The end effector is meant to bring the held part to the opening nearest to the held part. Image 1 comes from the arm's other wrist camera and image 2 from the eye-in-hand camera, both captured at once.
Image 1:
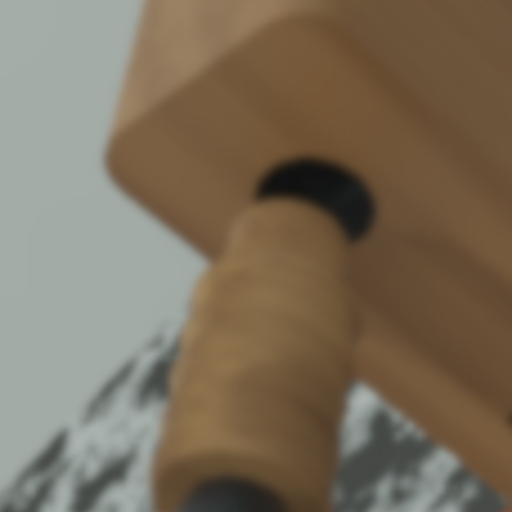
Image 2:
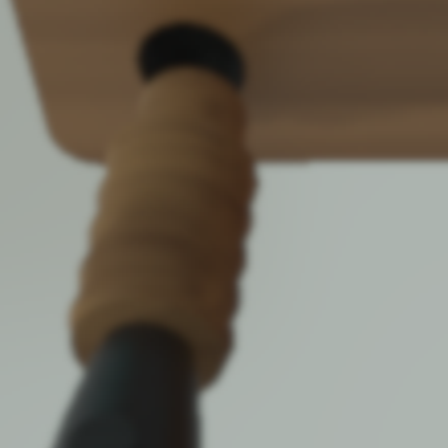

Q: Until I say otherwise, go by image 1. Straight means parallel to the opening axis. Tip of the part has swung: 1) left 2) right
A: 2

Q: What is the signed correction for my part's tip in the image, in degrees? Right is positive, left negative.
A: -1.6°

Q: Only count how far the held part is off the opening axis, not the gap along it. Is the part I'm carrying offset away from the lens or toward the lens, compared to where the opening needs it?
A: It's offset away from the lens.

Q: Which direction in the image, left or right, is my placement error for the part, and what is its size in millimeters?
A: Left, 1.5 mm

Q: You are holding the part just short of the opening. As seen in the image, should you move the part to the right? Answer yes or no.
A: Yes
